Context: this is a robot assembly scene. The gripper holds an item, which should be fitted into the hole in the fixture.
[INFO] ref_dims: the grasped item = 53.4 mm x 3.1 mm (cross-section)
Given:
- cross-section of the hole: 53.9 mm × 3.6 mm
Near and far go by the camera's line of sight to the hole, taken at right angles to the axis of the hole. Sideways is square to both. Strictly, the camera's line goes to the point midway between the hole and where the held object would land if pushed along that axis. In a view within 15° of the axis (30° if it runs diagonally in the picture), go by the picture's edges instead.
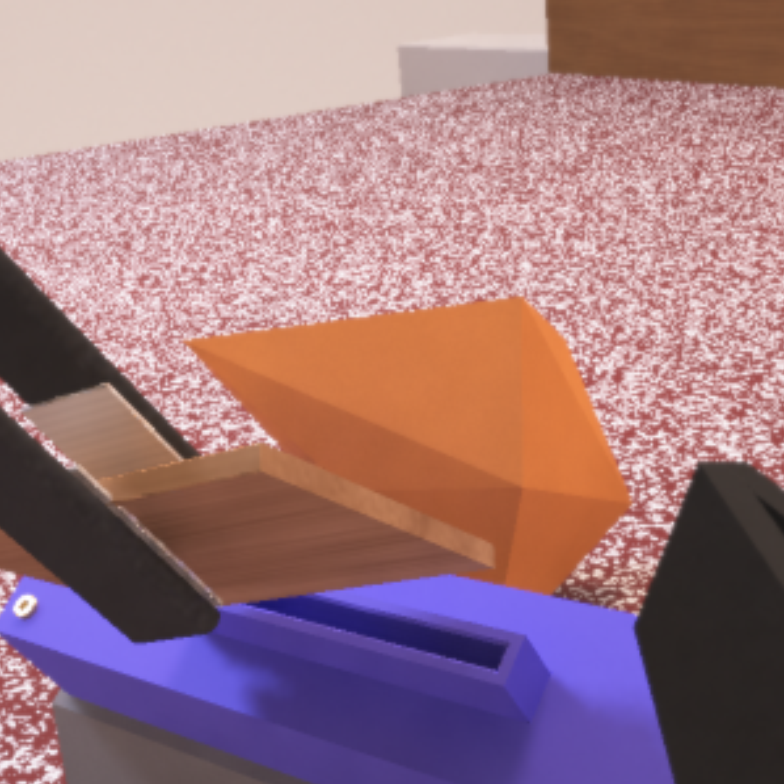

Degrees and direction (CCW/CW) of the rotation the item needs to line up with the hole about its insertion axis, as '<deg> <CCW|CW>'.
18 CW

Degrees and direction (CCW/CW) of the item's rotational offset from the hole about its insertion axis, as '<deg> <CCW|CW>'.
18 CCW

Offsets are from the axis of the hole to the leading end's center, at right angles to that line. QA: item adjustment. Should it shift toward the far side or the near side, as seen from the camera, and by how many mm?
Near side, 1.1 mm

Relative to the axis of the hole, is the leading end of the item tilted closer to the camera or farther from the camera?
Farther

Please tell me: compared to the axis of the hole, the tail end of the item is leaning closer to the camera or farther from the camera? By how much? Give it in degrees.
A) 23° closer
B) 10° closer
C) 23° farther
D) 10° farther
B
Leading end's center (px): (317, 582)
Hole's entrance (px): (326, 612)
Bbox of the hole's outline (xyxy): [178, 566, 506, 669]
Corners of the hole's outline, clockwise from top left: (188, 566), (506, 644), (495, 669), (178, 586)
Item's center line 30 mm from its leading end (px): (180, 537)
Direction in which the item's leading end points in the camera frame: [0.64, 0.28, 0.71]
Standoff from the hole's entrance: 4.9 mm
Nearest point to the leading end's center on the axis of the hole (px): (311, 594)
